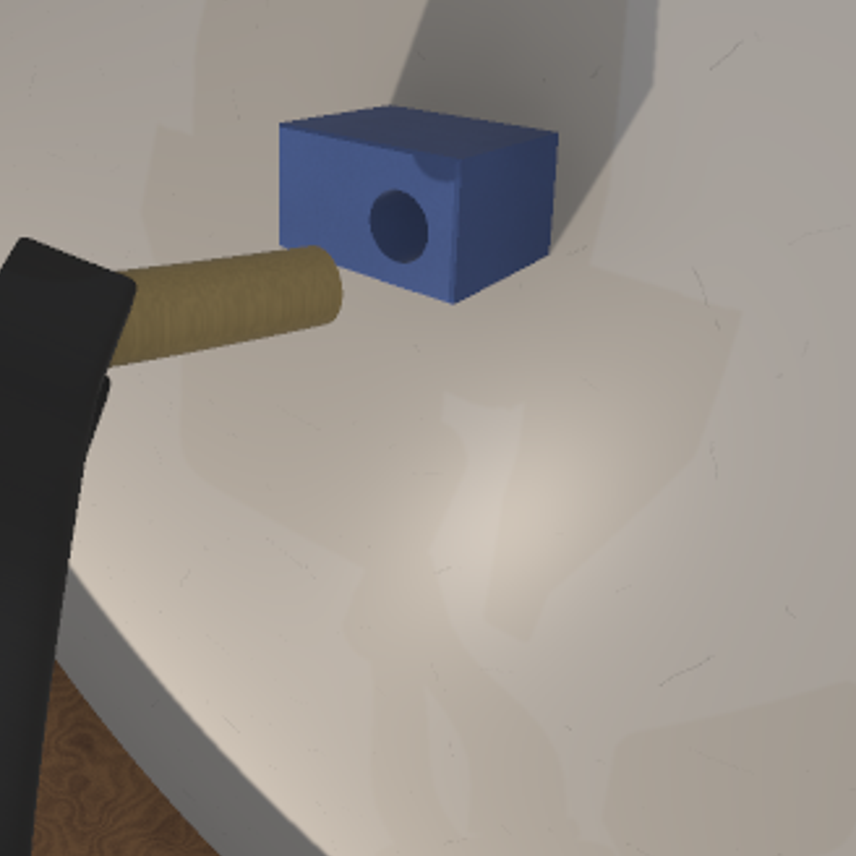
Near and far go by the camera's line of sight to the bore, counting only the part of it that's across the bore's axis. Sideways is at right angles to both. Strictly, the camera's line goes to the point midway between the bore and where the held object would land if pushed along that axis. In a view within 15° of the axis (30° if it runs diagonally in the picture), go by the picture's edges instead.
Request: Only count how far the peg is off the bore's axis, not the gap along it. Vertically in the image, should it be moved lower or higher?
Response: Higher
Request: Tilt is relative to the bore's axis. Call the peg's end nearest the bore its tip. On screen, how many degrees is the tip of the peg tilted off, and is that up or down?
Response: 8°, down
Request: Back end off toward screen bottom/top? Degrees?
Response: Toward screen top, 8°
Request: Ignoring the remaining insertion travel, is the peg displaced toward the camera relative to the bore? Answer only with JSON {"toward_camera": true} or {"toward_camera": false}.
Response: {"toward_camera": false}
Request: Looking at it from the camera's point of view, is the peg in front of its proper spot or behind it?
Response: behind
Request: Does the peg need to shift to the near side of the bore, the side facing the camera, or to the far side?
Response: near
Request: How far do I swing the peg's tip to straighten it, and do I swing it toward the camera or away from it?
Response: 5°, away from the camera
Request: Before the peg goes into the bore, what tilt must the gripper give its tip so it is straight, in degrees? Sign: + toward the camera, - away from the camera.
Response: -5°
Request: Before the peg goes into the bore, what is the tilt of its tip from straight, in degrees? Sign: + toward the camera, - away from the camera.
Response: +5°
